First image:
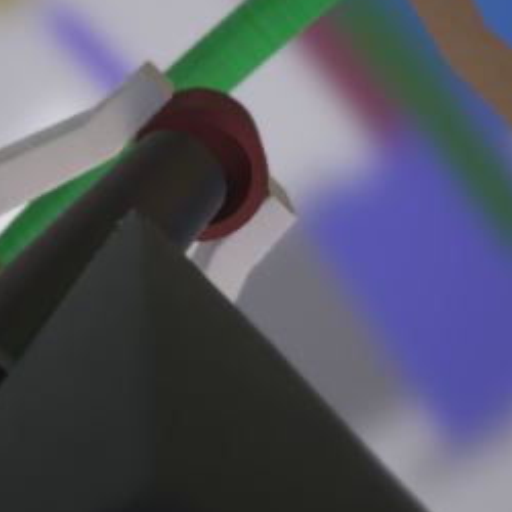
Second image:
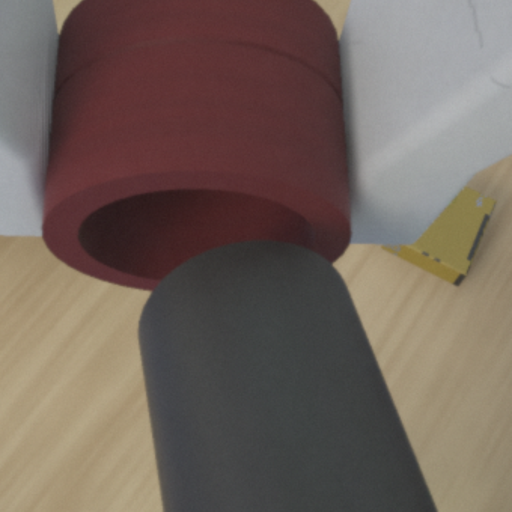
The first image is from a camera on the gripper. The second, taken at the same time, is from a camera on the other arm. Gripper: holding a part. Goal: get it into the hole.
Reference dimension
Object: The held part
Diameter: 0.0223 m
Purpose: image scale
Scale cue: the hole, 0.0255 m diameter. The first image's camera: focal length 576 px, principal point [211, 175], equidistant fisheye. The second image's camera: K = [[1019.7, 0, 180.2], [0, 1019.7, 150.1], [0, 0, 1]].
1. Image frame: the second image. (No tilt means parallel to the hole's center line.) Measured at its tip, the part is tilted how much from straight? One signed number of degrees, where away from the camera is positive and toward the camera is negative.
+27°
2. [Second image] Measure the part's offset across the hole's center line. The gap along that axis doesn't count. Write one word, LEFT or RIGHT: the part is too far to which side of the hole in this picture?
RIGHT
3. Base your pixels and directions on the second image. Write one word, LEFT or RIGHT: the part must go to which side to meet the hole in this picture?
LEFT
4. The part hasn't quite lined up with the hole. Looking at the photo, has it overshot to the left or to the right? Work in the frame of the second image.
It has overshot to the right.
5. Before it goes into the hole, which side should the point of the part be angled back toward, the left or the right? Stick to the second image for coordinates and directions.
It should be angled back toward the right.
